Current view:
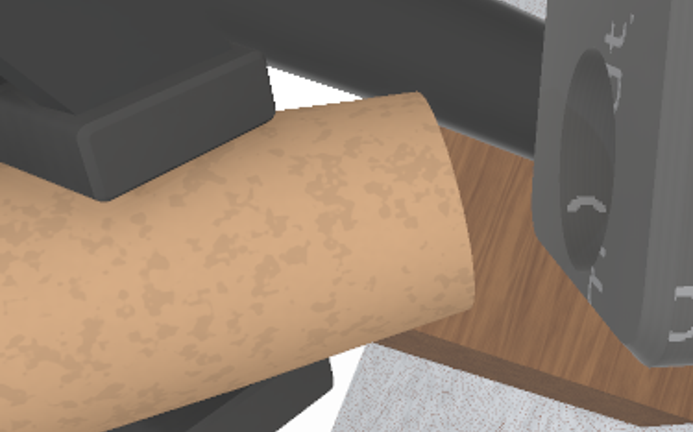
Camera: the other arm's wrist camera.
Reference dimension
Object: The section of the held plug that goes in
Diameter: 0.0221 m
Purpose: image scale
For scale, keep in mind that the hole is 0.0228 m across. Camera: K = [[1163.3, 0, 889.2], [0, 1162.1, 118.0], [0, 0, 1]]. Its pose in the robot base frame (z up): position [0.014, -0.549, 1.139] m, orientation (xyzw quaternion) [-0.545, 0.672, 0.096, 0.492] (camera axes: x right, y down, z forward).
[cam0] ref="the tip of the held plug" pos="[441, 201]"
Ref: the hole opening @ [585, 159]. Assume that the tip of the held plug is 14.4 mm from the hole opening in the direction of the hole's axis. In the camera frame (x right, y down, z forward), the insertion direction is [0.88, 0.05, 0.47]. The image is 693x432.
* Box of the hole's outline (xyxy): [559, 47, 615, 272]
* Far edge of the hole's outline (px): [559, 160]
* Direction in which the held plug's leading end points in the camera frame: [0.84, -0.21, 0.50]
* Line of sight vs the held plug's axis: 81.6°
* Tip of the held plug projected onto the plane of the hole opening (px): [602, 203]
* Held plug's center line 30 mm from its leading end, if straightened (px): [28, 195]
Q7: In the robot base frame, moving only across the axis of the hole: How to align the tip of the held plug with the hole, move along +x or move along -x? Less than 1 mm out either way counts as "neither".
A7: +x
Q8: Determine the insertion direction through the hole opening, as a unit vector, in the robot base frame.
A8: [0.29, -0.23, -0.93]
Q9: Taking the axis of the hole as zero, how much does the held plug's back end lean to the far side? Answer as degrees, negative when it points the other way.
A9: -1.7
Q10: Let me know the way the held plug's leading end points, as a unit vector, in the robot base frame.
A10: [0.52, -0.29, -0.81]
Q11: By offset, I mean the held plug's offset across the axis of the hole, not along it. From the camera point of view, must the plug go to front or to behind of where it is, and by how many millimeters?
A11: To behind, 7 mm
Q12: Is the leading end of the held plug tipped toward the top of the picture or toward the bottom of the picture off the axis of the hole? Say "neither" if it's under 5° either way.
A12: Up
